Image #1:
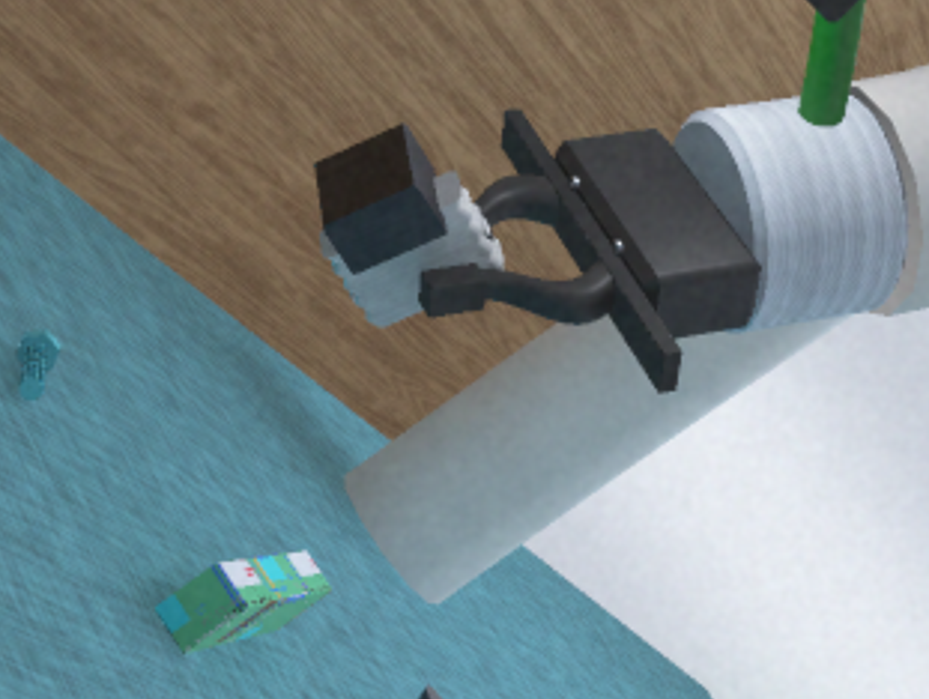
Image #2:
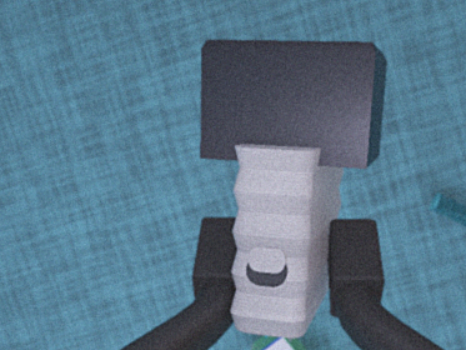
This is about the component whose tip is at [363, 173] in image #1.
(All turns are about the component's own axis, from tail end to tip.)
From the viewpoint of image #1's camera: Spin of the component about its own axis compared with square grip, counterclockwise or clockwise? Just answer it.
clockwise
